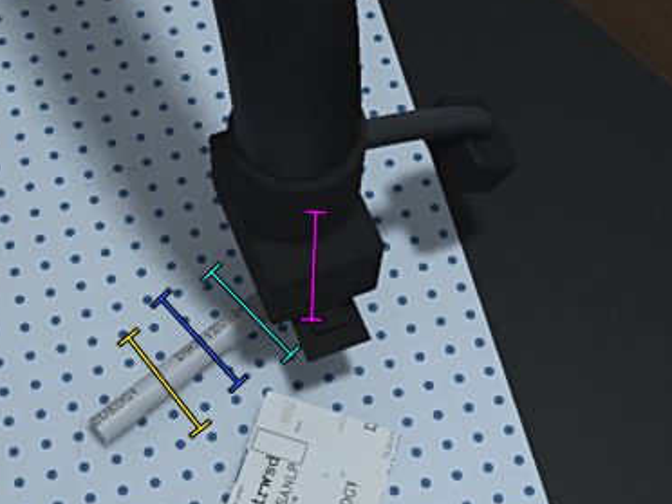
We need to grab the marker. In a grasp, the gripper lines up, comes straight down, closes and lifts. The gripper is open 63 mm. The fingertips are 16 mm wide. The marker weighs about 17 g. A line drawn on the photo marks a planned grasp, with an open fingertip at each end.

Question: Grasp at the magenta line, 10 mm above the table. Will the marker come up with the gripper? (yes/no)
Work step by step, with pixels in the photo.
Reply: Open fingertips: (311, 319) and (315, 212)
Way in: clear.
The fingers overlap it by 6 mm from their tips.
They meet a corner or a slope.
That's too steep for friction to hold.
Answer: no
